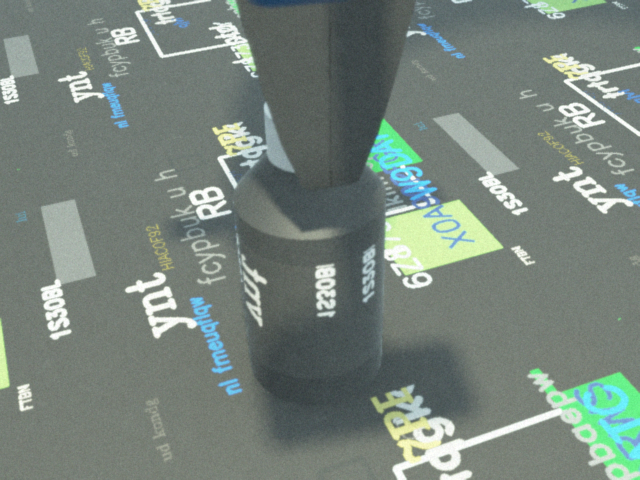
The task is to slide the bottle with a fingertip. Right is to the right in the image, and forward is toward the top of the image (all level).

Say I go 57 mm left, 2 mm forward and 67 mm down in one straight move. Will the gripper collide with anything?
No.
